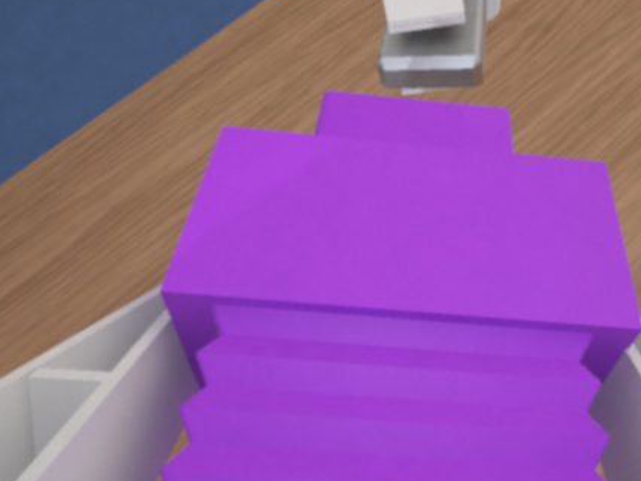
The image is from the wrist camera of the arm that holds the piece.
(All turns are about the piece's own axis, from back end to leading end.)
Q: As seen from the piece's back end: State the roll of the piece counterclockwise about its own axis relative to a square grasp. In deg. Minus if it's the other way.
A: -2
